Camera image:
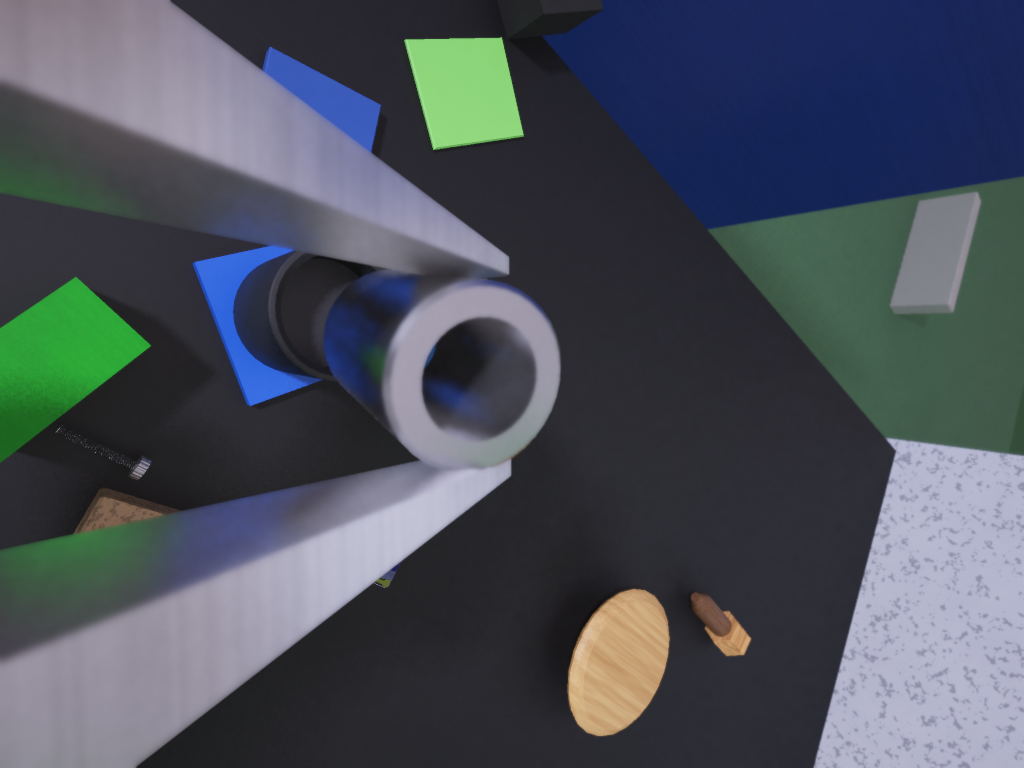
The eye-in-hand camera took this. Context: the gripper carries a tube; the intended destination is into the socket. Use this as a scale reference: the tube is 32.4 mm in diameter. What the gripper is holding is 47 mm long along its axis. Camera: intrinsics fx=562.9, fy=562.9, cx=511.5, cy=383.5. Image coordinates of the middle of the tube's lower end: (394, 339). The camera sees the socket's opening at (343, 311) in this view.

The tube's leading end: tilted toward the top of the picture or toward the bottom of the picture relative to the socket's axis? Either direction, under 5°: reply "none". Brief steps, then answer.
Leading end at (394, 339)
30 mm back along its center line: (442, 362)
If it were straight, that would be at (462, 340)
The difference has a component of 20.0 px toward the bottom of the picture
At about 5.24 px/mm, that's 20.0 / 5.24 = 3.8 mm
Its rear end leans asin(3.8 / 30) = 7° that way, so its leading end points toward the top of the picture
Final answer: Up

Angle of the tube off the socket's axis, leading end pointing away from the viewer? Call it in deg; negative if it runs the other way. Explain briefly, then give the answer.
Leading end at (394, 339)
30 mm back along its center line: (442, 362)
If it were straight, that would be at (462, 340)
The difference has a component of 19.6 px toward the viewer
At about 4.52 px/mm, that's 19.6 / 4.52 = 4.3 mm
Its rear end leans asin(4.3 / 30) = 8° that way, so its leading end points away from the viewer
Final answer: 8

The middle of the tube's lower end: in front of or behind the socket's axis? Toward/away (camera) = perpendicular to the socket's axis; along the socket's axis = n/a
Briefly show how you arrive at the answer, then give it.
Leading end at (394, 339), socket at (343, 311)
Gap along the axis ≈ 38.5 mm
Pushed straight in, it lands at (336, 338)
Its miss has a component of 8.7 px toward the viewer
Scale that way ≈ 3.38 px/mm
Offset = 8.7 / 3.38 = 2.6 mm
Final answer: In front
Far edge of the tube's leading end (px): (458, 337)
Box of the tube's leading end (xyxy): [323, 269, 457, 406]
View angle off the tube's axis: 19°
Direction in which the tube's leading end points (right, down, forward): [-0.48, -0.21, 0.85]
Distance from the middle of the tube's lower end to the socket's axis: 8.1 mm
